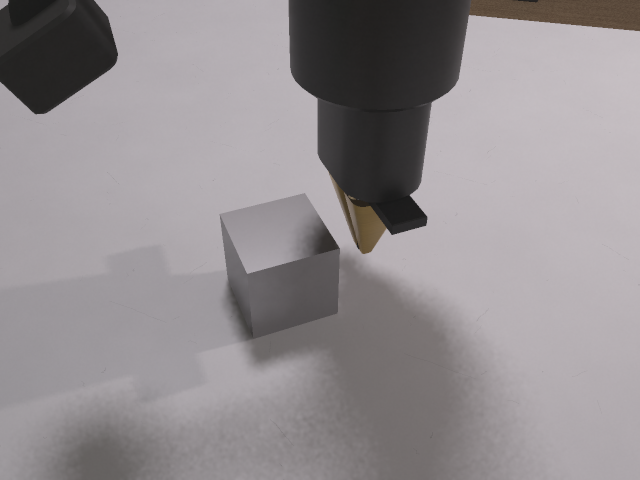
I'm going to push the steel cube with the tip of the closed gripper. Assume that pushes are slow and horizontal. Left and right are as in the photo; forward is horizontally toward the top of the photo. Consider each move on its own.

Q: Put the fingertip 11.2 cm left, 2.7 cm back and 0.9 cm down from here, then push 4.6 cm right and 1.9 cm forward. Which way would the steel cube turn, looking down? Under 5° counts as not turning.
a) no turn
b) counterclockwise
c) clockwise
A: c

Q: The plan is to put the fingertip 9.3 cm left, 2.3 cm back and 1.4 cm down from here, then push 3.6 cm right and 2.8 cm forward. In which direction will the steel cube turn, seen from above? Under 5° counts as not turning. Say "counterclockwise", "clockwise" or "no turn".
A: clockwise

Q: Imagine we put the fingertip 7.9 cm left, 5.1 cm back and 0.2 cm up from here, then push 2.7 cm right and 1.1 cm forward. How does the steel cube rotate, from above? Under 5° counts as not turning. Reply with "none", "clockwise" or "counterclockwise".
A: counterclockwise

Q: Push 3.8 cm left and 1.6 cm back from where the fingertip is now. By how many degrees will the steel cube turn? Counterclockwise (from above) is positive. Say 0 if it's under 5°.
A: 0

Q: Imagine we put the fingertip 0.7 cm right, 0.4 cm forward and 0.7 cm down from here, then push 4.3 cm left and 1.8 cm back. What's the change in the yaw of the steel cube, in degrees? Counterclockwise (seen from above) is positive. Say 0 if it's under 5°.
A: 0

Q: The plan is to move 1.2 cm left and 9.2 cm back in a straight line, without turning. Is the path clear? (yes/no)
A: no

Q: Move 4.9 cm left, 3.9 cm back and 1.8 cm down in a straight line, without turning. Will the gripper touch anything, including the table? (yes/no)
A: yes

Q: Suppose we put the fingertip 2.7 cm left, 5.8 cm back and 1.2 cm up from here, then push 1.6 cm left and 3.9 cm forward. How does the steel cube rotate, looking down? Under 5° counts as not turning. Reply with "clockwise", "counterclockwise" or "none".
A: none

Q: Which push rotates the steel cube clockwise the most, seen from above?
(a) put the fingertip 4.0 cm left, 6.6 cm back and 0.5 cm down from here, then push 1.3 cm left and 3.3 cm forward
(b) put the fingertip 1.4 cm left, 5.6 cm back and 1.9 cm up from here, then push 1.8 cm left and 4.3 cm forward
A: (a)

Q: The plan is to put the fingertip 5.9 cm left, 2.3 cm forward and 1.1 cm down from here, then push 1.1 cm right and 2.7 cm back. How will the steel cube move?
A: It slides along with almost no turn.

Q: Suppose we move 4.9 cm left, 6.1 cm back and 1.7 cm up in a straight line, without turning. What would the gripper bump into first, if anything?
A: The steel cube

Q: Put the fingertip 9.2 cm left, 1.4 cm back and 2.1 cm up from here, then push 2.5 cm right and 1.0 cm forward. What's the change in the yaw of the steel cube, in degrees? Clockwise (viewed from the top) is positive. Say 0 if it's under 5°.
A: 11

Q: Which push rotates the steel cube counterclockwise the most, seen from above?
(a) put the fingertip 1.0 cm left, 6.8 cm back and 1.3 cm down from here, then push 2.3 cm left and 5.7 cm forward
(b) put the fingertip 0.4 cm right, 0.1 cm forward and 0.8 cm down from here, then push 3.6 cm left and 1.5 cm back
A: (a)
